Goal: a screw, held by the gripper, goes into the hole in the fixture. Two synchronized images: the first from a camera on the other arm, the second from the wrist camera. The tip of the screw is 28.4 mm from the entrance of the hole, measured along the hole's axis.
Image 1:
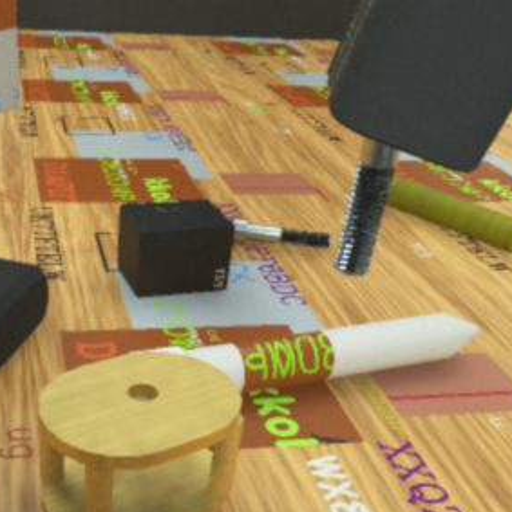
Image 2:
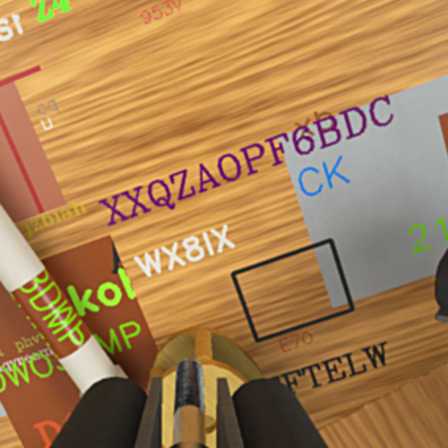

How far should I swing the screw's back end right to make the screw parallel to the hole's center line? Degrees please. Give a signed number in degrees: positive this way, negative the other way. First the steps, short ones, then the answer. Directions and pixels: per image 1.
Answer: Tip at (350, 269)
20 mm back along its center line: (381, 148)
If it were straight, that would be at (381, 148)
The difference has a component of 0.0 px right
At about 6.71 px/mm, that's 0.0 / 6.71 = 0.0 mm
Its back end leans asin(0.0 / 20) = 0° that way
=> 0
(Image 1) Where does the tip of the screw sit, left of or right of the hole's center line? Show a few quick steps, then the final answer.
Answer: Tip at (350, 269), hole at (142, 392)
Gap along the axis ≈ 28.4 mm
Pushed straight in, it lands at (316, 405)
Its miss has a component of 173.5 px right
Scale that way ≈ 5.2 px/mm
Offset = 173.5 / 5.2 = 33.4 mm
=> Right
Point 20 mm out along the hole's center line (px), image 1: (149, 299)
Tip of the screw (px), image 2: (189, 369)
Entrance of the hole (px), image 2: (205, 424)
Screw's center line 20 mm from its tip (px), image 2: (189, 426)
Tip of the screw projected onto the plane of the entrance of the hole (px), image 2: (189, 316)
